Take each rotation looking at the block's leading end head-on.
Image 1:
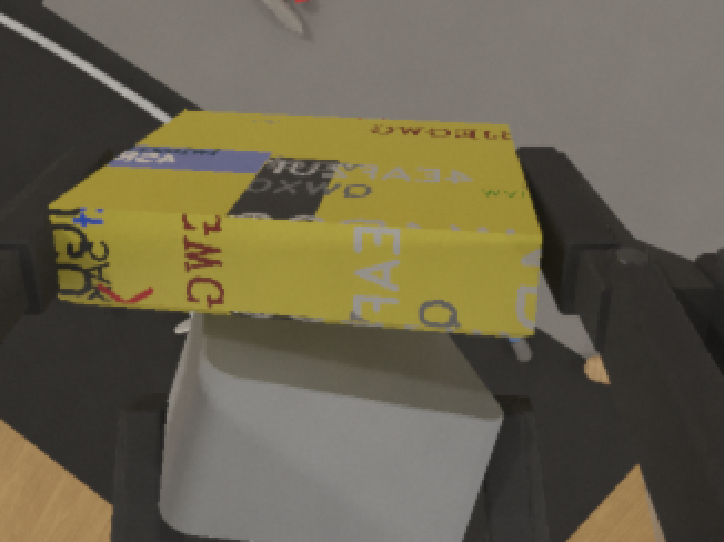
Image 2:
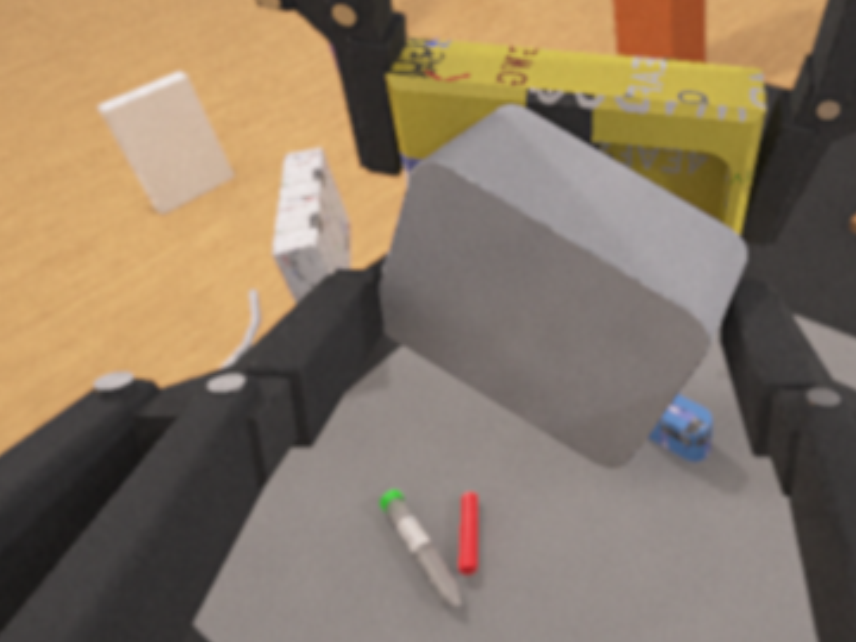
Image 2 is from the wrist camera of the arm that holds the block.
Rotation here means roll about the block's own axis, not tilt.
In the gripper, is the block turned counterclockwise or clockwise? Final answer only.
counterclockwise
